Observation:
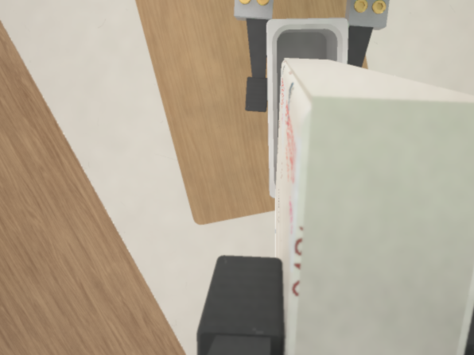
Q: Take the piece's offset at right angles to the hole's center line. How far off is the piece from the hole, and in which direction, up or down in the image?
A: 9.1 mm down
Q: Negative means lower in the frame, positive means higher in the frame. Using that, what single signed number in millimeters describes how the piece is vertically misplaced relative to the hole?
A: -9.1 mm
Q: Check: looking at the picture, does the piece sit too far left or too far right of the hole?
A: Too far left
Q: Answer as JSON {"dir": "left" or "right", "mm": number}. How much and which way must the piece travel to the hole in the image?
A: {"dir": "right", "mm": 1.9}
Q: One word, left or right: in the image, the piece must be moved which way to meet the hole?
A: right
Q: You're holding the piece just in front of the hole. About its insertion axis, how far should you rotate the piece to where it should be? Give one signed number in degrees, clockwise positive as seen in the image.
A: -3.2°
